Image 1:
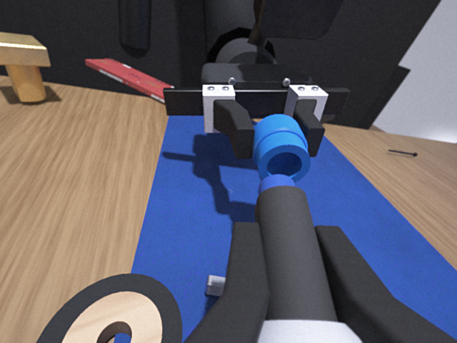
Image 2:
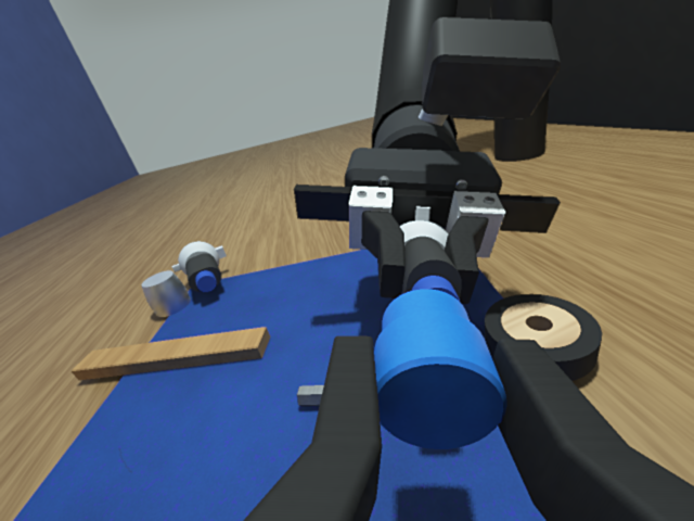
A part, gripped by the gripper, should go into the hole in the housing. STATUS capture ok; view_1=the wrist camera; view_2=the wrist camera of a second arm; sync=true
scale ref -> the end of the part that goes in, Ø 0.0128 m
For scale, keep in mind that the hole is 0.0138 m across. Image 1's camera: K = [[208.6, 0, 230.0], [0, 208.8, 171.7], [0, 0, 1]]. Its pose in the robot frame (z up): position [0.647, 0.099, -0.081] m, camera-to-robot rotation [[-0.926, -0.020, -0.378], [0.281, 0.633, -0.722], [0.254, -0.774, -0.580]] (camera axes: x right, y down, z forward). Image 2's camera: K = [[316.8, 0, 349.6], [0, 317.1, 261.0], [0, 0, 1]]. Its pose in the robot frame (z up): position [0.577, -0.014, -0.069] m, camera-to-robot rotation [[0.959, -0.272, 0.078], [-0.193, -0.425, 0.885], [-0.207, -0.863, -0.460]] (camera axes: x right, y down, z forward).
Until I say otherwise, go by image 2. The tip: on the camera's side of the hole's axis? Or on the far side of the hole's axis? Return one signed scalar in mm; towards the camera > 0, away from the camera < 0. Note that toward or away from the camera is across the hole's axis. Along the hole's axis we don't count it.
-2.5
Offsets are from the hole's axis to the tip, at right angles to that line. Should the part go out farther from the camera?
No
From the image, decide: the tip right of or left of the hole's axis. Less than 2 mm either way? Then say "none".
right
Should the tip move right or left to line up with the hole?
left
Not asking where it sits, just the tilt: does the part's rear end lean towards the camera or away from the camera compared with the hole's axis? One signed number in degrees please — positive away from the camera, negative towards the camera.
+10
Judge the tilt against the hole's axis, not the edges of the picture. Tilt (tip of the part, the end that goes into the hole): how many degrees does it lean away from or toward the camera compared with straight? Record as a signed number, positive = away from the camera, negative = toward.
-10°
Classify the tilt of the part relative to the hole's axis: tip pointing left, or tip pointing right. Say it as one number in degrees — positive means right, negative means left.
+3
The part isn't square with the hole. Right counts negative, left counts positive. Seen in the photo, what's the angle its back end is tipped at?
3°
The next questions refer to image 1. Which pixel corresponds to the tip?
(276, 185)
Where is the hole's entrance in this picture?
(284, 166)
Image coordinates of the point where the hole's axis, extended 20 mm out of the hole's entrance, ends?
(295, 204)
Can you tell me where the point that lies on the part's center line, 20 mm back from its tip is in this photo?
(283, 237)
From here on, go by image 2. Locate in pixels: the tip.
(436, 308)
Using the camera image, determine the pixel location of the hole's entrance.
(424, 325)
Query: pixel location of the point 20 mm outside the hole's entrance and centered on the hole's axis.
(418, 283)
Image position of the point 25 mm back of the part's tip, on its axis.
(426, 277)
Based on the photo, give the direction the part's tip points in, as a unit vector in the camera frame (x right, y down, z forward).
[-0.11, 0.28, -0.95]
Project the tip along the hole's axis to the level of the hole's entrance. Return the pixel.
(441, 331)
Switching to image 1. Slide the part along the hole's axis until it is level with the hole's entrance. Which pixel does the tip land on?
(272, 168)
